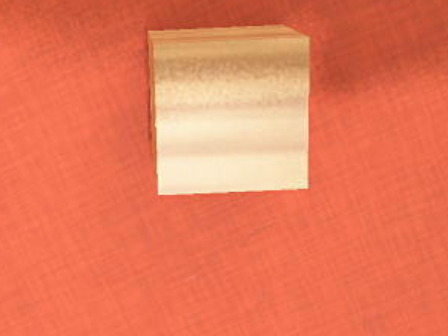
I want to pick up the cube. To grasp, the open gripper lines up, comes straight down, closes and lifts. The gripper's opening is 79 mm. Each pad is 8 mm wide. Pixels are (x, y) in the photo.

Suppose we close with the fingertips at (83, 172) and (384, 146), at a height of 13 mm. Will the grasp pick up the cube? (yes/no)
yes
